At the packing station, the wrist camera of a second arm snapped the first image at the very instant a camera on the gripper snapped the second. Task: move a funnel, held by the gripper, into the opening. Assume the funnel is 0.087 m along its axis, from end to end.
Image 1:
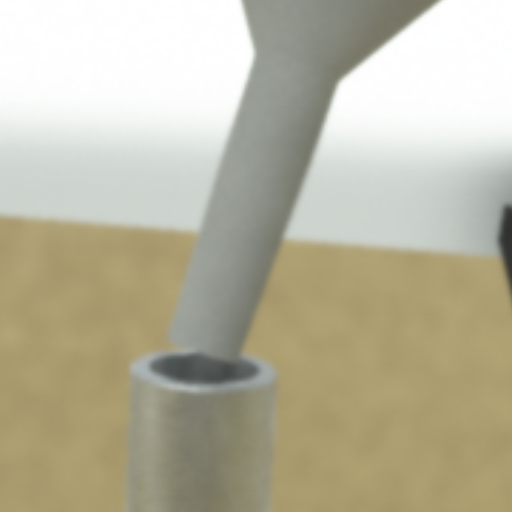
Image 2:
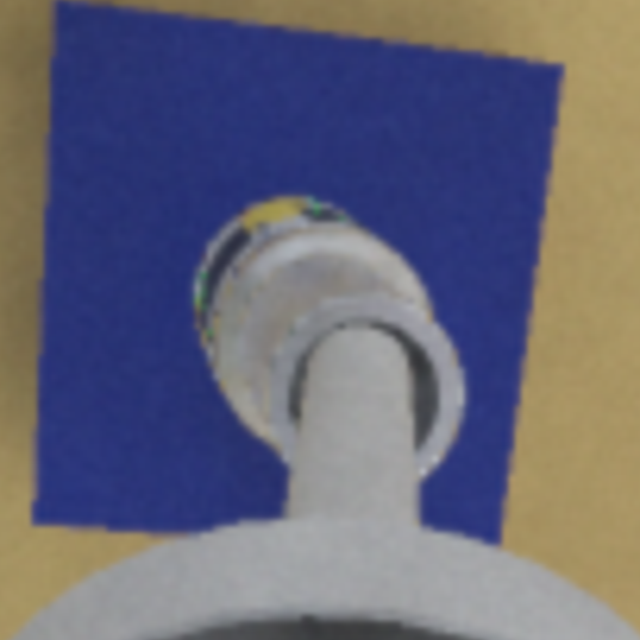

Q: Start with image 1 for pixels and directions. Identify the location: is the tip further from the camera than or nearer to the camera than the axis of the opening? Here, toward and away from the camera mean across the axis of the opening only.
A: nearer
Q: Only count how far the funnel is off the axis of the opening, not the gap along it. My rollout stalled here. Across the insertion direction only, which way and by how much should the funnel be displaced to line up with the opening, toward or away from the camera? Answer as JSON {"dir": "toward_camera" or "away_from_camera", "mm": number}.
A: {"dir": "away_from_camera", "mm": 3.2}
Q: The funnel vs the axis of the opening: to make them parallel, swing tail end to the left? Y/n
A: yes
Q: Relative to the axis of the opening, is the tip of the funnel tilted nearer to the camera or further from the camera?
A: nearer
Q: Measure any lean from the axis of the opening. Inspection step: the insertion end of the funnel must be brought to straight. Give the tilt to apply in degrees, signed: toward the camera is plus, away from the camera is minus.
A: -11.0°
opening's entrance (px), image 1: [204, 367]
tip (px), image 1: [202, 351]
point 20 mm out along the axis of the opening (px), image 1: [210, 231]
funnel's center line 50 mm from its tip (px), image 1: [313, 16]
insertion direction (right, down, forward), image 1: [-0.05, 0.98, 0.18]
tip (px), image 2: [358, 374]
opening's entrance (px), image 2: [364, 398]
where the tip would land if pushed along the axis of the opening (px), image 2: [354, 369]
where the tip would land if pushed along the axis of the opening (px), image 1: [201, 373]
